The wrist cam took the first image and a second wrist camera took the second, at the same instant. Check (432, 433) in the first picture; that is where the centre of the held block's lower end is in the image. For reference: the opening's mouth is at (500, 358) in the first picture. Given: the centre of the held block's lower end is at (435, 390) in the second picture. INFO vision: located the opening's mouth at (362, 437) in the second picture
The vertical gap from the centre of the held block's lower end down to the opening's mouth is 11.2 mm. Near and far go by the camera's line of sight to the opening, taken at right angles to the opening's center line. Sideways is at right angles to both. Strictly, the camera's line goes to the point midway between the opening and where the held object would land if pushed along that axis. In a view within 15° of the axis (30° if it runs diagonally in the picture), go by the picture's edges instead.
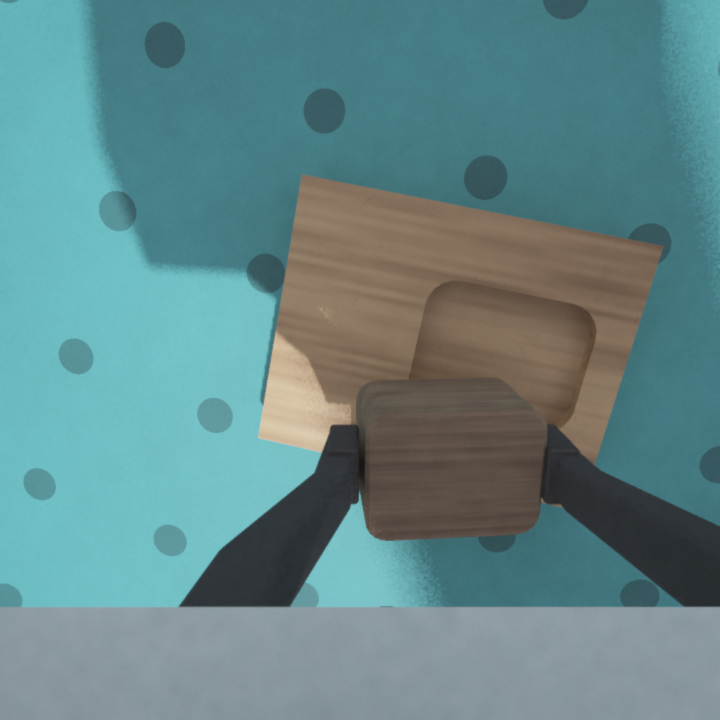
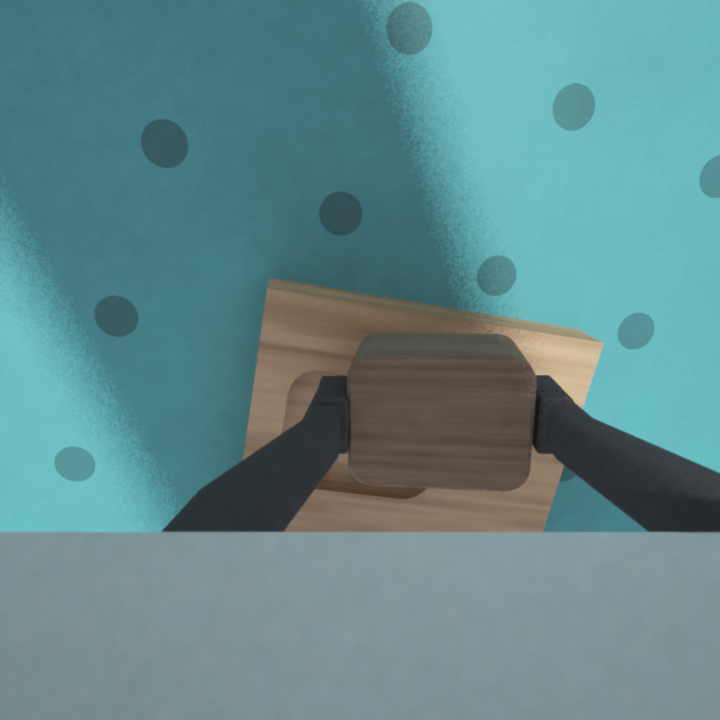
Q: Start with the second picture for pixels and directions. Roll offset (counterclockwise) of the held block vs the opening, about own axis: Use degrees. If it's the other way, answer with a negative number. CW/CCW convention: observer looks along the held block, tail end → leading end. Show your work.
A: Across its leading end, its midline runs from (362, 388) to (511, 391)
Matched to the opening, that would run from (363, 374) to (509, 405)
So it's rolled about 11° counterclockwise
Answer: 11
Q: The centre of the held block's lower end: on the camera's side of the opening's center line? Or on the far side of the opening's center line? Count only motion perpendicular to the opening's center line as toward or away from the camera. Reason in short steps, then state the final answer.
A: The second picture: leading end at (435, 390), opening at (362, 437)
The first picture: leading end at (432, 433), opening at (500, 358)
Let g be the gap along the axis, d the offset away from the second picture's camera, and s the offset to the right in the second picture
s ≈ 22.0 mm
In the second picture it looks -7.3 mm out along the axis: 0.44 g + 0.88 d - 0.14 s = -7.3
In the first picture it looks 7.4 mm out along the axis: 0.25 g - 0.94 d - 0.23 s = 7.4
Solving: g = 11.0 mm, d = -10.3 mm
Answer: camera's side
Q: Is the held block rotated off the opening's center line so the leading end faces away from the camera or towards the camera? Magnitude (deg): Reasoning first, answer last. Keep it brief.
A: Leading end at (435, 390)
20 mm back along its center line: (438, 419)
If it were straight, that would be at (456, 423)
The difference has a component of 9.8 px towards the camera
At about 4.22 px/mm, that's 9.8 / 4.22 = 2.3 mm
Its tail end leans asin(2.3 / 20) = 7° that way, so its leading end points away from the camera
Answer: away, 7 degrees
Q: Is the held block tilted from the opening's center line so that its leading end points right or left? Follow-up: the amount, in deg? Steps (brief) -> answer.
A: Leading end at (435, 390)
20 mm back along its center line: (438, 419)
If it were straight, that would be at (456, 423)
The difference has a component of 15.4 px left
At about 4.71 px/mm, that's 15.4 / 4.71 = 3.3 mm
Its tail end leans asin(3.3 / 20) = 9° that way, so its leading end points right
Answer: right, 9 degrees
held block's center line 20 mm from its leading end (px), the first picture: (451, 469)
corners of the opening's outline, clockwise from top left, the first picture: (431, 274), (604, 310), (565, 438), (403, 402)
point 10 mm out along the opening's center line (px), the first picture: (505, 366)
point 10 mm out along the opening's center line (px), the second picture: (366, 454)
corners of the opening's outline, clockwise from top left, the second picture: (292, 366), (454, 389), (426, 501), (273, 484)
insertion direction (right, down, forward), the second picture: [-0.09, -0.31, 0.95]
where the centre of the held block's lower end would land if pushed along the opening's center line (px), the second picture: (426, 375)
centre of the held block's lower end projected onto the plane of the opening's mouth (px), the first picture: (431, 419)
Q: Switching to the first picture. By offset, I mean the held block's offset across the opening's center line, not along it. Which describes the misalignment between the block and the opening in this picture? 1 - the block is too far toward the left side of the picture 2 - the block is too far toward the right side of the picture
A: 1
